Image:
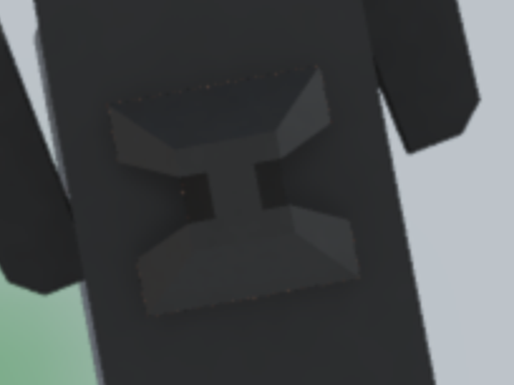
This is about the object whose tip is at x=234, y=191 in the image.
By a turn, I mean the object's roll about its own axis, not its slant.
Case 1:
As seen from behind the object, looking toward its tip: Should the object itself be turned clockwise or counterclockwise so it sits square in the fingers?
clockwise
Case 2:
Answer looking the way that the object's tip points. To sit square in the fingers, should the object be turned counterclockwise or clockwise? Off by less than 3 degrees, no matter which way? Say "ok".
clockwise
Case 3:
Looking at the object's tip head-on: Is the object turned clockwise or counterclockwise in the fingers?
clockwise
